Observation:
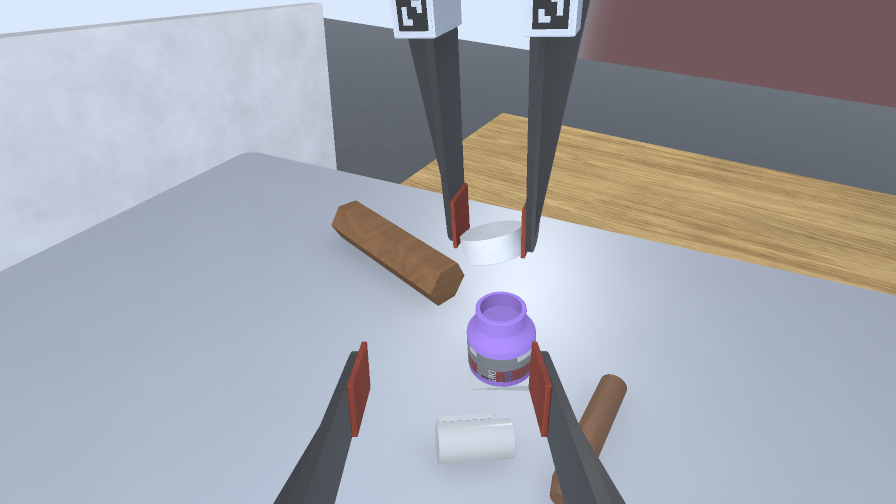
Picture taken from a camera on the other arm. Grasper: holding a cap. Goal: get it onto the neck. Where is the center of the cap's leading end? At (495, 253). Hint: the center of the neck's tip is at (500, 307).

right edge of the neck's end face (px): (525, 307)
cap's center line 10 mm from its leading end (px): (491, 235)
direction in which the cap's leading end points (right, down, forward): [0.23, 0.93, 0.29]
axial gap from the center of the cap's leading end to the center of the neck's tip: 33.4 mm
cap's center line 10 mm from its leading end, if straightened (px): (495, 237)
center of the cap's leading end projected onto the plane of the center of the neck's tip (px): (496, 303)
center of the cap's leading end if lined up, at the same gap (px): (500, 257)
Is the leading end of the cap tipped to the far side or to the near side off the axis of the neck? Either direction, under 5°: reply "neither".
near side
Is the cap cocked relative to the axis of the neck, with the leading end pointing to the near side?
yes
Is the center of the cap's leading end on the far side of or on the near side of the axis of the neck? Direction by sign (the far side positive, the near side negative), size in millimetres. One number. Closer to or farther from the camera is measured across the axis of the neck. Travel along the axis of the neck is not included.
2.8
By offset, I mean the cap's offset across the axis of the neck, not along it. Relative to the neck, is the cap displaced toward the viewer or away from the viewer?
Away from the viewer
